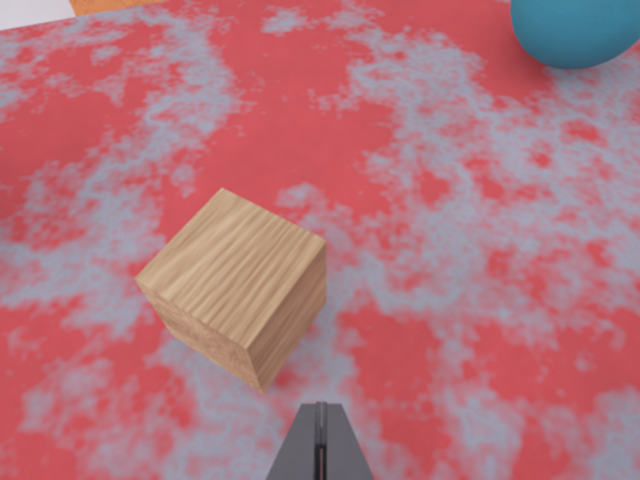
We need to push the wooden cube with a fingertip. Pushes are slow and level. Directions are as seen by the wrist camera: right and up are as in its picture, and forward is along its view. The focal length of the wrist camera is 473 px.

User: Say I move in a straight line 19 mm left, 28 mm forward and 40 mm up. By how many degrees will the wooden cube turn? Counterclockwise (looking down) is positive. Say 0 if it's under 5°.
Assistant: 16

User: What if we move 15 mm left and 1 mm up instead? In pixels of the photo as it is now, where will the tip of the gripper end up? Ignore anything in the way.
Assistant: (273, 416)

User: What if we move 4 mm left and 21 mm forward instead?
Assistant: (309, 398)
